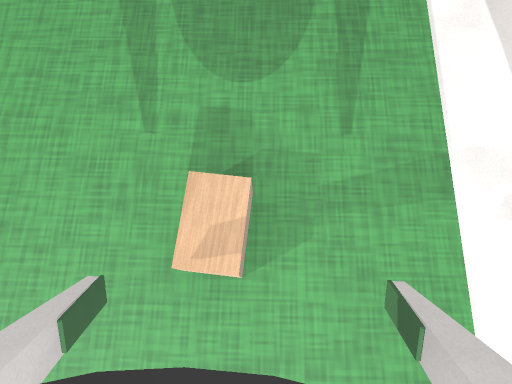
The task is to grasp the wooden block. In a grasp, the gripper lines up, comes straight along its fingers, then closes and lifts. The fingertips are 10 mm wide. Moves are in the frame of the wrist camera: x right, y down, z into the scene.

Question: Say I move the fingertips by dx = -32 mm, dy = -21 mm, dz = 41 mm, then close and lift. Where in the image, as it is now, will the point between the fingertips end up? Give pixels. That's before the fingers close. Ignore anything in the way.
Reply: [175, 217]

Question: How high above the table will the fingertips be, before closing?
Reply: 10 mm

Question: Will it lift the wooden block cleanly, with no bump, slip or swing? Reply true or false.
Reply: true

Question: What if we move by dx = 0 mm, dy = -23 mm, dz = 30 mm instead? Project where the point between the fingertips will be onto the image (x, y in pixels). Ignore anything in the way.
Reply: [246, 213]
